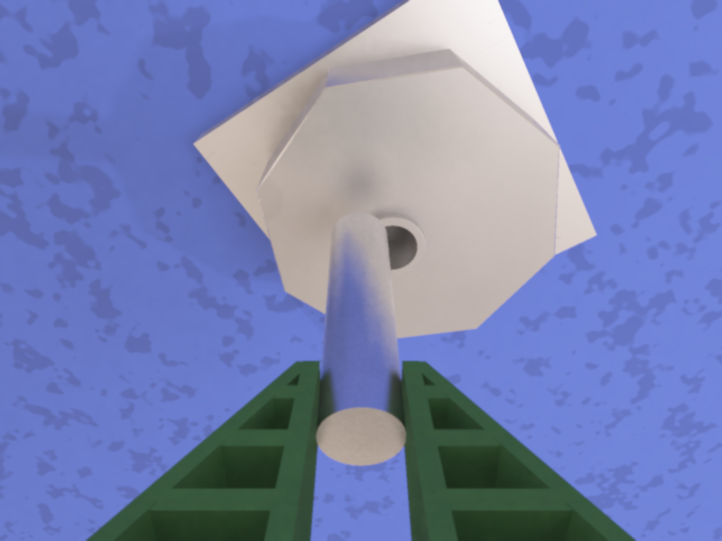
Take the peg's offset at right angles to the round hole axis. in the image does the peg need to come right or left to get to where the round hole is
right
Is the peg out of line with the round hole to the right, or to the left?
left
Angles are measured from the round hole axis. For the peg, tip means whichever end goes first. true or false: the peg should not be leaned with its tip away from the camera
false
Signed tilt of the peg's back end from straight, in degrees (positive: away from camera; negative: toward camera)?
+2.4°
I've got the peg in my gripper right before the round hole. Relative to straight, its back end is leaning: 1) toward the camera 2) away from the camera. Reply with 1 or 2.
2
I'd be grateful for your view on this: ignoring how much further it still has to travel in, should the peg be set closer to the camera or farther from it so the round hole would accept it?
farther
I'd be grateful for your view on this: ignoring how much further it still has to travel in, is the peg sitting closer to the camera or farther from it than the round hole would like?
closer
